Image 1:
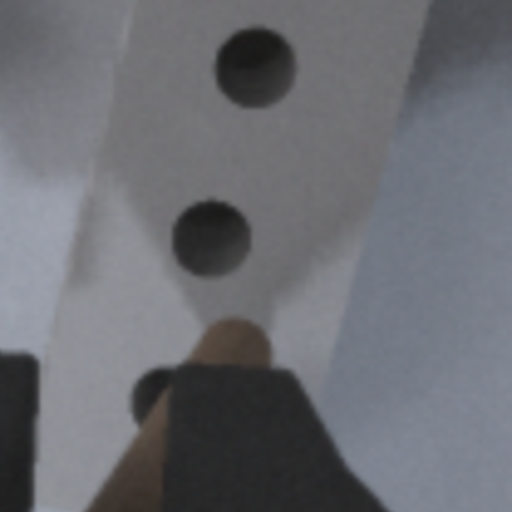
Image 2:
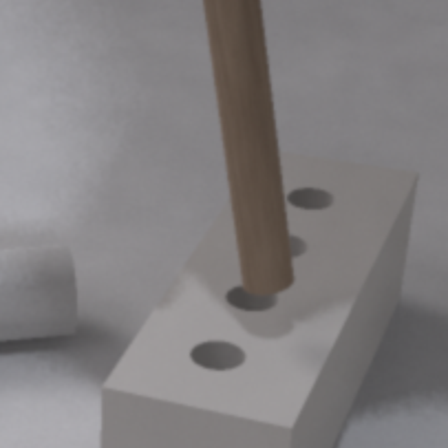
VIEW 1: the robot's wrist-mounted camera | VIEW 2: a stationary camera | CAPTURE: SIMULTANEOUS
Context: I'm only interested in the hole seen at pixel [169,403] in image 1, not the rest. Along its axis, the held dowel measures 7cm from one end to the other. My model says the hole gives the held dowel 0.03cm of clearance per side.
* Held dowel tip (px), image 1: (235, 354)
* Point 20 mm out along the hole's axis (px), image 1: (171, 472)
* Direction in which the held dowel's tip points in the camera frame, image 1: [0.23, -0.28, 0.93]
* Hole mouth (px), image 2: (217, 355)
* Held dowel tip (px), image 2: (268, 282)
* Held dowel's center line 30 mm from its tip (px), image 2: (241, 73)
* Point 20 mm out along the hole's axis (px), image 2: (227, 223)
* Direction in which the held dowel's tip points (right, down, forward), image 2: [0.24, 0.82, 0.52]
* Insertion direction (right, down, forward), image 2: [0.06, 0.81, 0.58]
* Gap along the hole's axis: 7.7 mm
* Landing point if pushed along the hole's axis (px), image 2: (263, 331)
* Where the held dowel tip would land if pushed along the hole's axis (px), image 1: (232, 331)
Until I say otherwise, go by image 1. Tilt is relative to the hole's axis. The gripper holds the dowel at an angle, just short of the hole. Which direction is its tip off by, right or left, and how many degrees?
Right, 11 degrees
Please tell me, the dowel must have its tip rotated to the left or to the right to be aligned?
To the left.
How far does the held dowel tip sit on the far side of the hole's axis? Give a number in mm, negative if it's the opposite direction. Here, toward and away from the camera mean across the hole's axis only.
-6.5
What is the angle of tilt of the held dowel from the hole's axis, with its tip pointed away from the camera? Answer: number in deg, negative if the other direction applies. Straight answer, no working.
2
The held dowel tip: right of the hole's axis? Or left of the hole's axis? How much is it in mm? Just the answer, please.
Right, 6.3 mm
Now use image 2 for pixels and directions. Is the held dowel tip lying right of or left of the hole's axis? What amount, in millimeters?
Right, 5.8 mm
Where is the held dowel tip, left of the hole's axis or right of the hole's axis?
Right
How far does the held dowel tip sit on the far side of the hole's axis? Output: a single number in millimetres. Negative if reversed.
6.9
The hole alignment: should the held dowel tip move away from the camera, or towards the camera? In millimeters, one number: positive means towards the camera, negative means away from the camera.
6.9
